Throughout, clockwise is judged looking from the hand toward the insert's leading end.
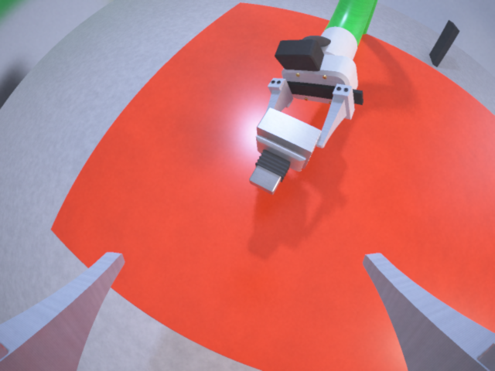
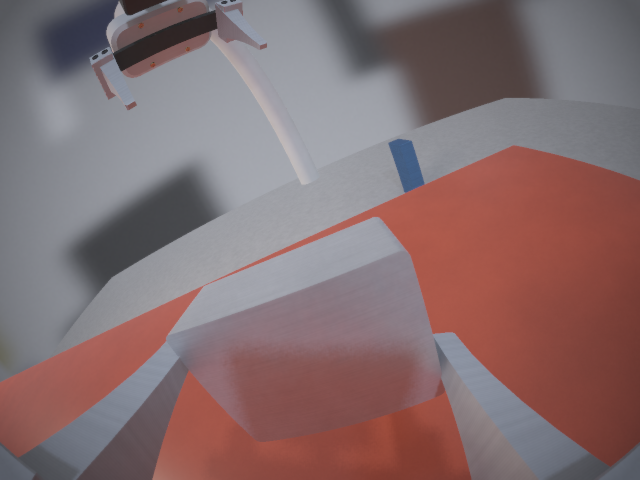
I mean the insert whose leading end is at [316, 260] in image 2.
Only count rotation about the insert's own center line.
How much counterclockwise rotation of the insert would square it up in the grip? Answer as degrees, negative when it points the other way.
-23

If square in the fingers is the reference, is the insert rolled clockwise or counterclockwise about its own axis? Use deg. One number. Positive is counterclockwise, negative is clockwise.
+23

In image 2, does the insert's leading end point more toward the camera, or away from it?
away
